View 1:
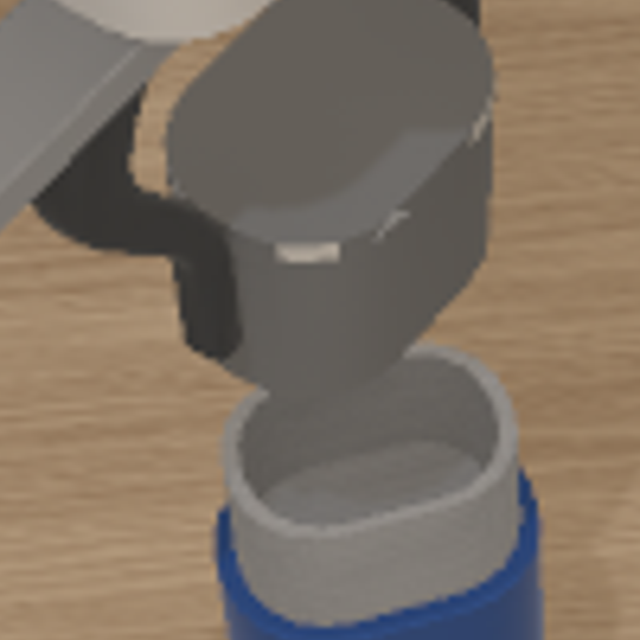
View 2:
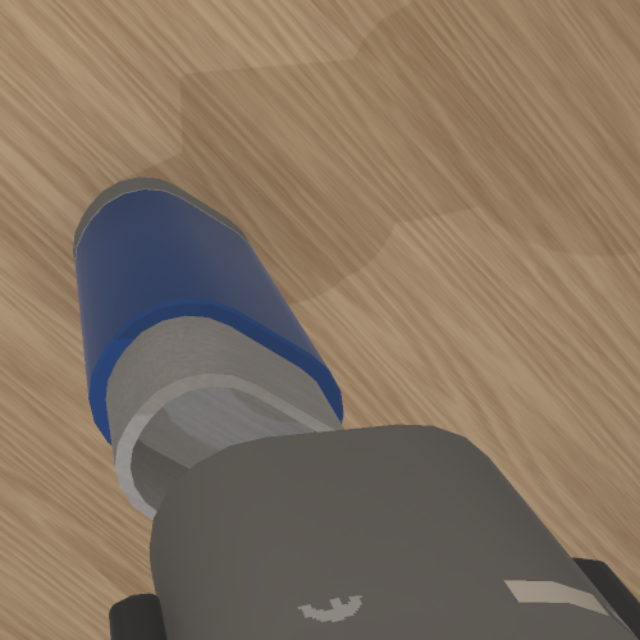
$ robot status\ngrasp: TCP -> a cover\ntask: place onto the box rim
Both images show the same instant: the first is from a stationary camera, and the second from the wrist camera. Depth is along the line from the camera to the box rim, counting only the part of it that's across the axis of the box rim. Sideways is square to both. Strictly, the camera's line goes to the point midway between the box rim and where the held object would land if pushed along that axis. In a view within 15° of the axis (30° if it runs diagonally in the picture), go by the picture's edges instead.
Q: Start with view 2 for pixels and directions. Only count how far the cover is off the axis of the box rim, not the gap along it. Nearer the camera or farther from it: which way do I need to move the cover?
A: Farther from it.

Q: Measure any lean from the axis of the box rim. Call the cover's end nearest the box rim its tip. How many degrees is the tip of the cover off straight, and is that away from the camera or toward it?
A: 3°, toward the camera

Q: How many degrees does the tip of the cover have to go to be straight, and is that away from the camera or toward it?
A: 3°, away from the camera

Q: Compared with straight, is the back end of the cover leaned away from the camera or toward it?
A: Away from the camera

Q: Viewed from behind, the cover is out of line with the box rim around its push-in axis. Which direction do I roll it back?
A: Clockwise

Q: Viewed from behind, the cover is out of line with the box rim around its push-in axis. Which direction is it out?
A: Counterclockwise

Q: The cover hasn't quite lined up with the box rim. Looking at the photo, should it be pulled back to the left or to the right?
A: It should be pulled back to the left.
